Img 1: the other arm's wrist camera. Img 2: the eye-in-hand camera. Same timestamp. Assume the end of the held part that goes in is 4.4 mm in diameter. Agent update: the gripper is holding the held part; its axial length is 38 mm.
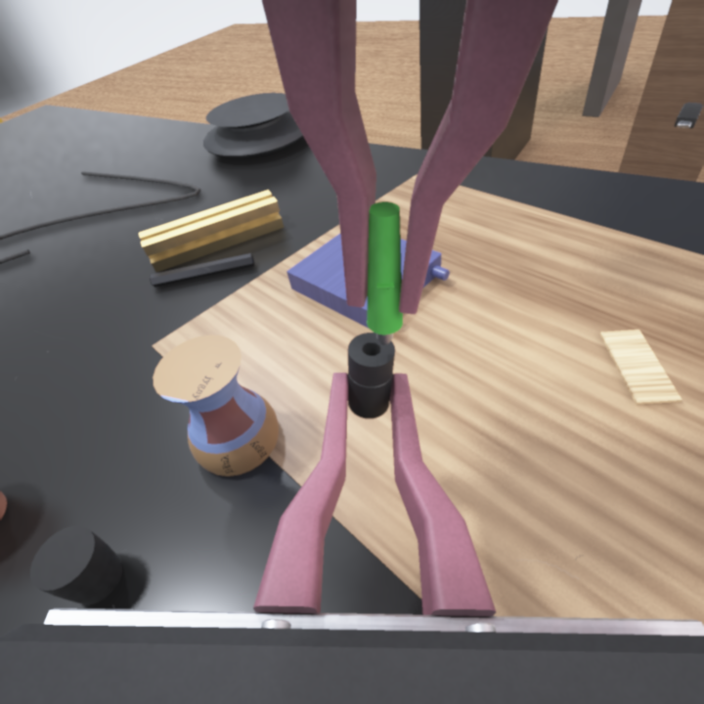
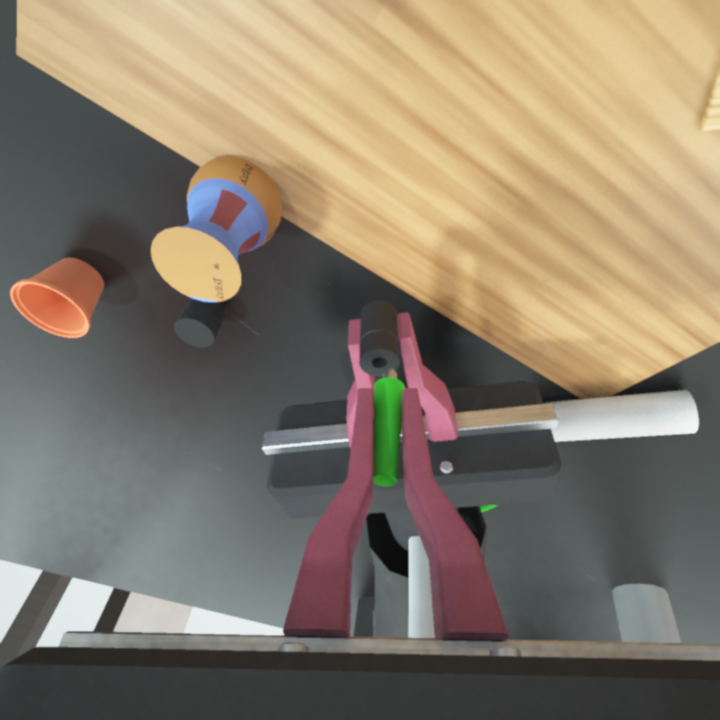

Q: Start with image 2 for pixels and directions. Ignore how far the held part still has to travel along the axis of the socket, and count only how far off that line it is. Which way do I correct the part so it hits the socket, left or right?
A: left

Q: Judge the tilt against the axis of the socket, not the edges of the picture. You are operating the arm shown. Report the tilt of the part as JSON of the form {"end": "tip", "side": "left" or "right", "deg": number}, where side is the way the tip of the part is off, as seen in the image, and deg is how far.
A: {"end": "tip", "side": "right", "deg": 4}

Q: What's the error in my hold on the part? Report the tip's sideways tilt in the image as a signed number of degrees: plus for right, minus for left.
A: 4°
